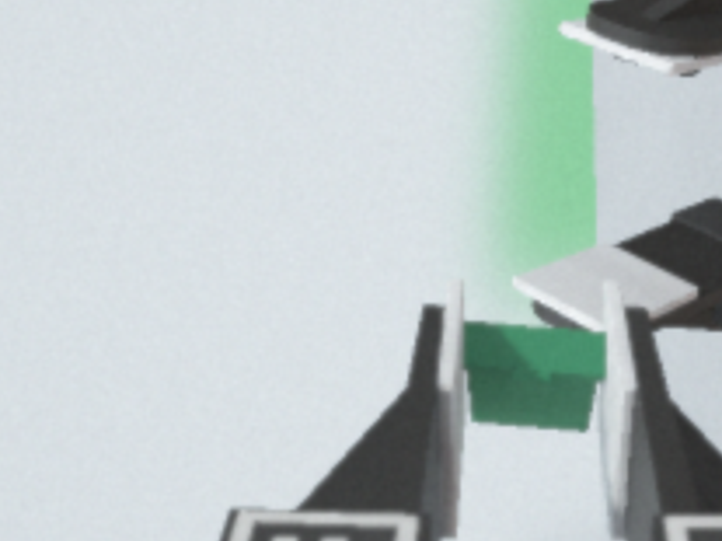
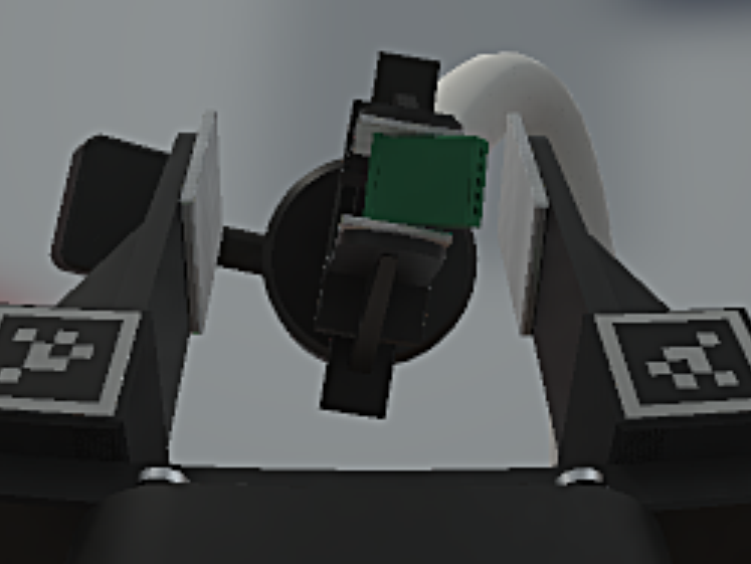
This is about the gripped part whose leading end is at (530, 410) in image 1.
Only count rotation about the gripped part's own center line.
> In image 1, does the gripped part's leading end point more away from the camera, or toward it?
away
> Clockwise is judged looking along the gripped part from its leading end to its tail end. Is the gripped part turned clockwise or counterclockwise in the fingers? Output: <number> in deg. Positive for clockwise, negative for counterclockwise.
-5
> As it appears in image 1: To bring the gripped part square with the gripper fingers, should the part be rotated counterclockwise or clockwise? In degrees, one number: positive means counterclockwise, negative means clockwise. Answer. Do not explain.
5
